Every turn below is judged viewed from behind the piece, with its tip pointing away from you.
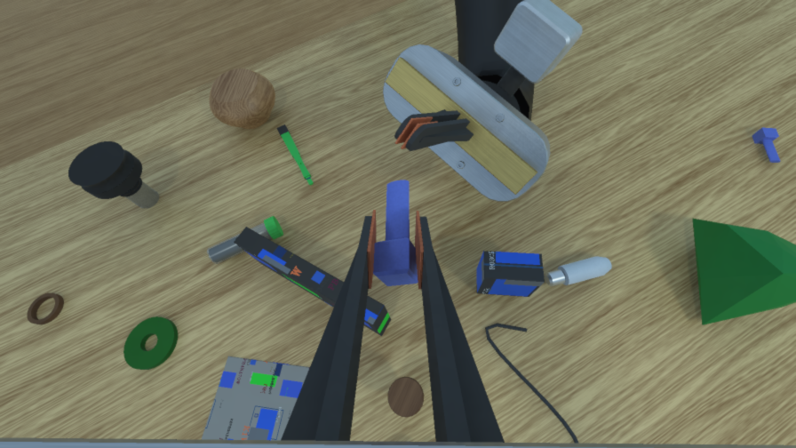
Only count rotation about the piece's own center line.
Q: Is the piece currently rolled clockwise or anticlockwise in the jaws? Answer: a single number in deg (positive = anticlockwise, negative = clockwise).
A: 20
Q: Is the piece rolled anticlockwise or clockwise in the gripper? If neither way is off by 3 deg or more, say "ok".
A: Anticlockwise
